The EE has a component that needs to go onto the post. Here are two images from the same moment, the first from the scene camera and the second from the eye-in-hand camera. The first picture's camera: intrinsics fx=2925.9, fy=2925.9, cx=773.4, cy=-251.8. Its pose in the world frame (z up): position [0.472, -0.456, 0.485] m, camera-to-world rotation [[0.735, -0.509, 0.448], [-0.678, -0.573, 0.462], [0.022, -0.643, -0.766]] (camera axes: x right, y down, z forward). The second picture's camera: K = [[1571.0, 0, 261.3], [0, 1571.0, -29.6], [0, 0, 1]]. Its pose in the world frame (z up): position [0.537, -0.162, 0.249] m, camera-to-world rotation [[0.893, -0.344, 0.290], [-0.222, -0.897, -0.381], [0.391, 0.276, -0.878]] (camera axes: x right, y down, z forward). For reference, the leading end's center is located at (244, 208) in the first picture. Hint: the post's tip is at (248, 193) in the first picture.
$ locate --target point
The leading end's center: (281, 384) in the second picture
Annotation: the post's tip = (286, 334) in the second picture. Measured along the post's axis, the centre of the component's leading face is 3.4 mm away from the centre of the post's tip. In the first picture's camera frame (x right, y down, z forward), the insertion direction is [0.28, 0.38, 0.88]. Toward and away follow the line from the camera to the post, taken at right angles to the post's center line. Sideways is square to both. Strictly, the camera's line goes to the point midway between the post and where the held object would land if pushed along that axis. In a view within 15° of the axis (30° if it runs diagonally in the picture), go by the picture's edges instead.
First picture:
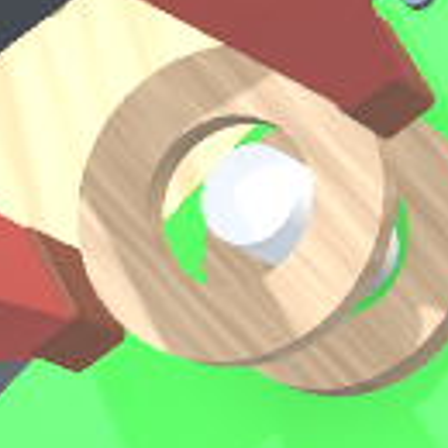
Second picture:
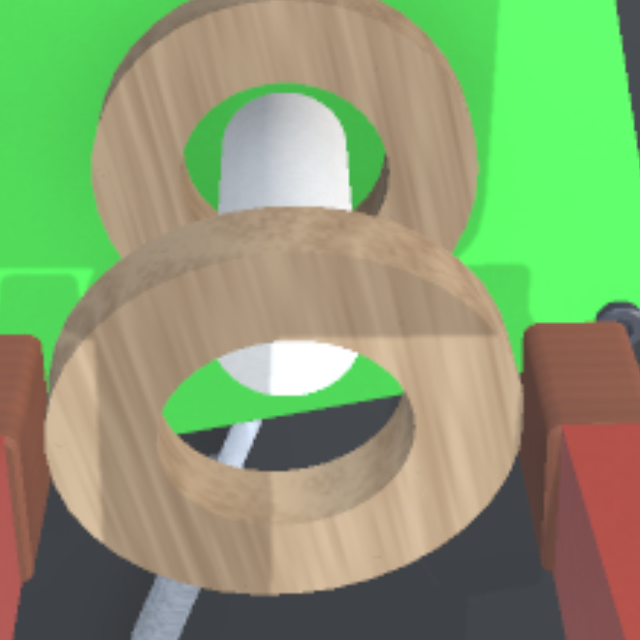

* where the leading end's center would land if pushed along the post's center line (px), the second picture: (281, 362)
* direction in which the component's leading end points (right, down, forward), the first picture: [0.16, 0.32, 0.94]

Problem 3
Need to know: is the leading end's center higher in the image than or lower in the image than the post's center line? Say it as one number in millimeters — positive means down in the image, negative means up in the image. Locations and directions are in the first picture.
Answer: 2

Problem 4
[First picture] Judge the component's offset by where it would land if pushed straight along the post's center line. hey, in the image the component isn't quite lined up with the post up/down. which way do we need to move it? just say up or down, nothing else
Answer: up

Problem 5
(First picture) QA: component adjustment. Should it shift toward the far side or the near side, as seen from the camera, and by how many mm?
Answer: Far side, 3 mm
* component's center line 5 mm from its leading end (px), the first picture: (233, 201)
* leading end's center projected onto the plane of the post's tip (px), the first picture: (255, 213)
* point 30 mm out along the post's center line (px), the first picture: (148, 137)
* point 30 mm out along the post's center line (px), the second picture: (288, 566)

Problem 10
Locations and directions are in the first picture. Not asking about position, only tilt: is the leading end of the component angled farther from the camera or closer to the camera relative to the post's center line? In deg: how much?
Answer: farther, 8.5°
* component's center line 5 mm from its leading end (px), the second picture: (285, 424)

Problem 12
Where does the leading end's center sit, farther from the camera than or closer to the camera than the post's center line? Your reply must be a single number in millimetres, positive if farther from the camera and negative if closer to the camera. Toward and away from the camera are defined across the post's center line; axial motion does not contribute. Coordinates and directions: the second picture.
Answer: 3

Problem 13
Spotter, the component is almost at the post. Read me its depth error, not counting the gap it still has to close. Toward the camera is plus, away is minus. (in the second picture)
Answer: -3 mm
